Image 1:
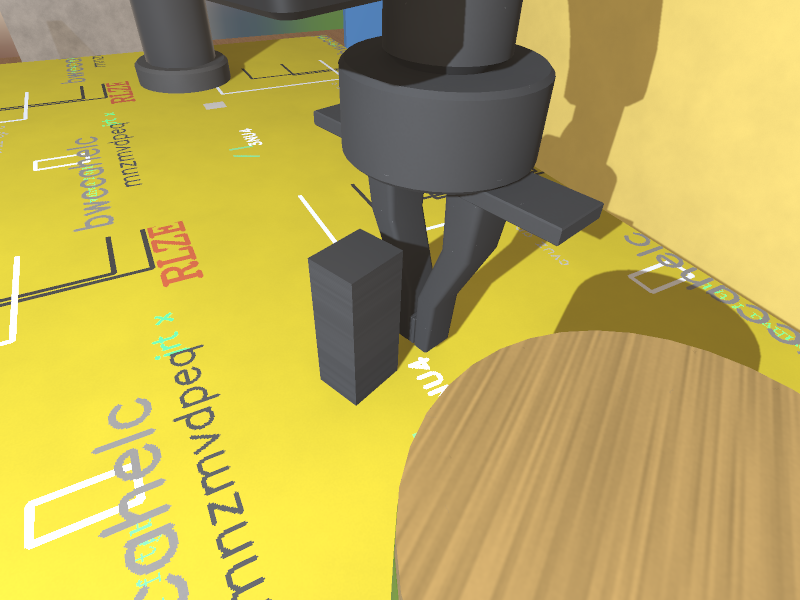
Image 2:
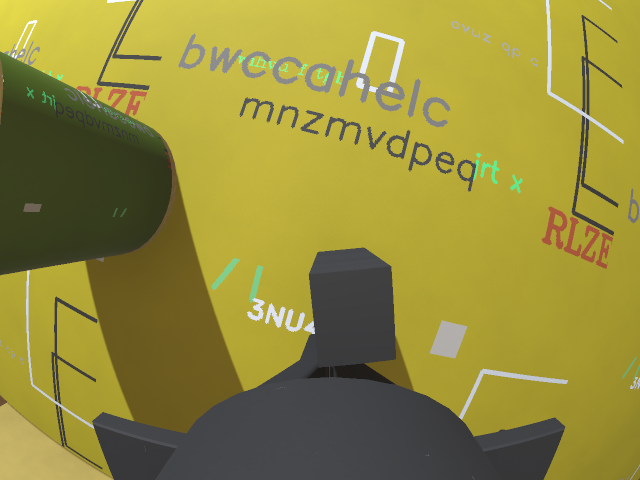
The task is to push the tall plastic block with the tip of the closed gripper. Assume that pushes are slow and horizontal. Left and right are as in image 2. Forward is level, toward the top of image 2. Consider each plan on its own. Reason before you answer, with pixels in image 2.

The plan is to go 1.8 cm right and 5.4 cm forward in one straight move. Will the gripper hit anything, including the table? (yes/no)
Path of the gripper's tip: (329, 350) to (370, 235)
Height above the table: 0.8 cm to 0.8 cm
After 1.2 cm, a finger hits the tall plastic block at (321, 333).
Answer: yes

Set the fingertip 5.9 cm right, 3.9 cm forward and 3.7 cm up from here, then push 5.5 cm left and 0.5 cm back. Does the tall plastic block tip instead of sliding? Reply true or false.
Center of mass: (347, 293)
Path: (493, 282) to (342, 301)
The push is 4.5 cm up, and the edge of the base is 1.1 cm past the center of mass.
Tipping takes table friction over about 0.2, and most tables have more.
Answer: true
